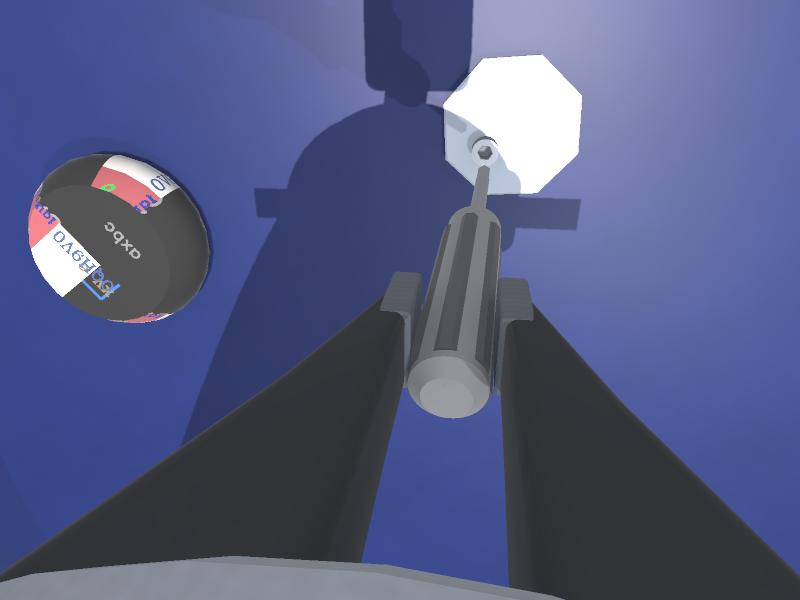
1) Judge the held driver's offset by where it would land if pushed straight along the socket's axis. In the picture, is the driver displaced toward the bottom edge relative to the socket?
Yes
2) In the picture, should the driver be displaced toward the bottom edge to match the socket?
No
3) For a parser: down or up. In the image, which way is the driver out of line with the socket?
down
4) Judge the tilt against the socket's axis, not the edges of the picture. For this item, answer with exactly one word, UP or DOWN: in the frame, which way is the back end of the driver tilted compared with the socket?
DOWN
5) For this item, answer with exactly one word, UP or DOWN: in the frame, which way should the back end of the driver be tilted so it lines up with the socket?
UP
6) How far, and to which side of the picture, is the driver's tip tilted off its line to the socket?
4° to the right
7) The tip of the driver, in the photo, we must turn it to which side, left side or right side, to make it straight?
left
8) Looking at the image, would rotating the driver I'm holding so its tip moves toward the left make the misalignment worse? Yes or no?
No
